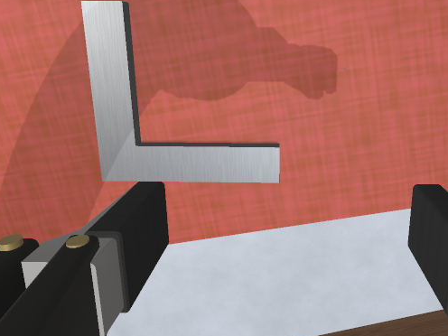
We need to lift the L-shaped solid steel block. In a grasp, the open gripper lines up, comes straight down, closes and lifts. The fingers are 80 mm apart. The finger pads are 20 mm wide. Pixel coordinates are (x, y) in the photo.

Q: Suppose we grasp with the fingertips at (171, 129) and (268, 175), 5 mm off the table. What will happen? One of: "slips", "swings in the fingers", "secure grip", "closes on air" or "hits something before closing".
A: hits something before closing
